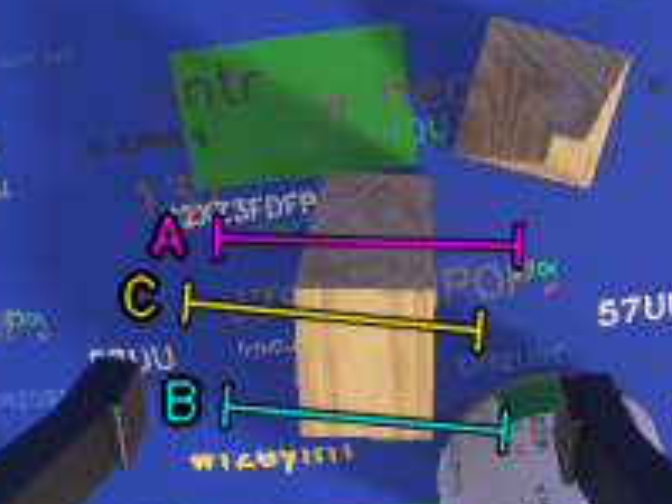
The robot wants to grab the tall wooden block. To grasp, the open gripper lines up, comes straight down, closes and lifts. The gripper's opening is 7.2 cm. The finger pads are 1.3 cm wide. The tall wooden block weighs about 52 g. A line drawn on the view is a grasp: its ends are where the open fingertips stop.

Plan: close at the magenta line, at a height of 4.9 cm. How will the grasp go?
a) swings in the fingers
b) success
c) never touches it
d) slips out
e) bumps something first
b
